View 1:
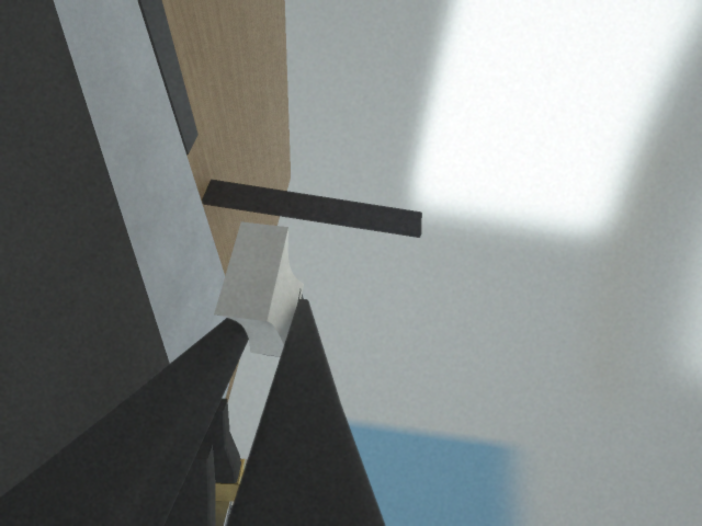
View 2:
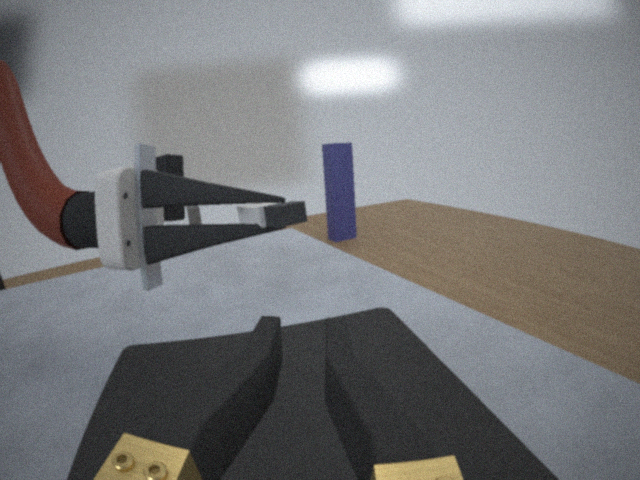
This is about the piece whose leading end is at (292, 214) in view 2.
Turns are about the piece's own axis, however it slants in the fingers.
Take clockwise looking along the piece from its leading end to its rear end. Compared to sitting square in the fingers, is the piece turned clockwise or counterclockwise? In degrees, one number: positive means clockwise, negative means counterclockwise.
-7

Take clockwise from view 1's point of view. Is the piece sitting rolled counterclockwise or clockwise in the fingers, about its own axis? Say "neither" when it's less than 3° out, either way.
clockwise

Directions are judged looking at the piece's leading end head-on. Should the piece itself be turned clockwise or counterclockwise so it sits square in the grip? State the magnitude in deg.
clockwise, 7°
